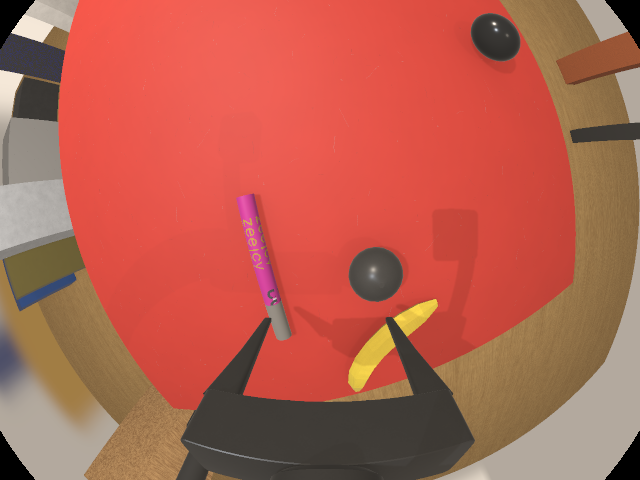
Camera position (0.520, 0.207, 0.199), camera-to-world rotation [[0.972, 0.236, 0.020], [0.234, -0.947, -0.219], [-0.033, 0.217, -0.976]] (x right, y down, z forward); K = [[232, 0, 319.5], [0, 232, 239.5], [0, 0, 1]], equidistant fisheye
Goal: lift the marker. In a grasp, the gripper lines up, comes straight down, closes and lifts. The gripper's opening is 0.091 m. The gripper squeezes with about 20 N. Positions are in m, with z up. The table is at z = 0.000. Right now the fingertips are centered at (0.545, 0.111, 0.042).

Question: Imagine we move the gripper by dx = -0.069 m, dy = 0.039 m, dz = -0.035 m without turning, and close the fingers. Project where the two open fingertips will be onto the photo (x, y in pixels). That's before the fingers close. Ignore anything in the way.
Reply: (216, 243) and (314, 242)

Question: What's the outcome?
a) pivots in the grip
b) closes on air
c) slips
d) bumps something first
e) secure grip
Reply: e

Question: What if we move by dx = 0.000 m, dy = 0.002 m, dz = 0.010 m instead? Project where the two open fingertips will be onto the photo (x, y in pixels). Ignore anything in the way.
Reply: (269, 324) and (389, 324)
